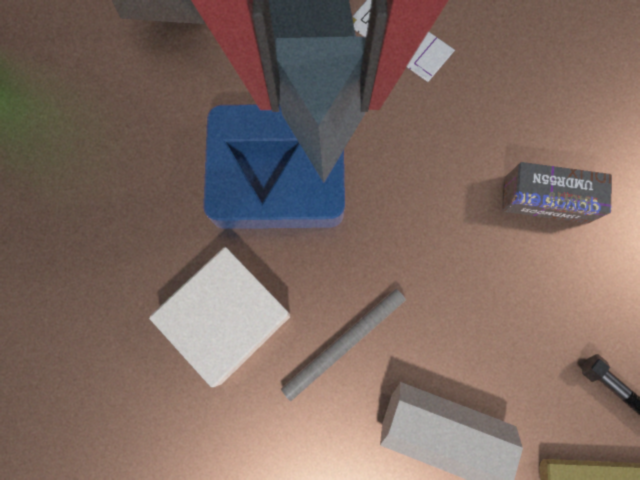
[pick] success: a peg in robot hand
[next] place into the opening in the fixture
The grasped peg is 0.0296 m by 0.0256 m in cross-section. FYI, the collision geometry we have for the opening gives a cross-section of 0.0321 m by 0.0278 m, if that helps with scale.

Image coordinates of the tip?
x=323, y=137
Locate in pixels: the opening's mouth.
x=262, y=160
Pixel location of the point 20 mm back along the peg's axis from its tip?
x=321, y=111
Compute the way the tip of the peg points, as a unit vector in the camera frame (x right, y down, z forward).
[0.04, 0.21, 0.98]
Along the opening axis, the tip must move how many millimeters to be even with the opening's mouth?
32.0 mm
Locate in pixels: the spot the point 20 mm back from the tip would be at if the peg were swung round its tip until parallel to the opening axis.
x=323, y=111
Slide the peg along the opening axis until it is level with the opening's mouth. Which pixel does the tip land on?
x=323, y=168
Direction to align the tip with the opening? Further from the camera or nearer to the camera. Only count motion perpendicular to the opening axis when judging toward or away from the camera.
Further
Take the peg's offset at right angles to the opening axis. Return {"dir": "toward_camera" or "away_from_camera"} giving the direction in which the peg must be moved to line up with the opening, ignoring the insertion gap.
{"dir": "away_from_camera"}
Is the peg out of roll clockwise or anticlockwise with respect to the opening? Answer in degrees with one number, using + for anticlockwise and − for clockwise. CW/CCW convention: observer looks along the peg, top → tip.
-1
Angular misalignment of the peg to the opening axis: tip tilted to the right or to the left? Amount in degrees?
Right, 1 degree
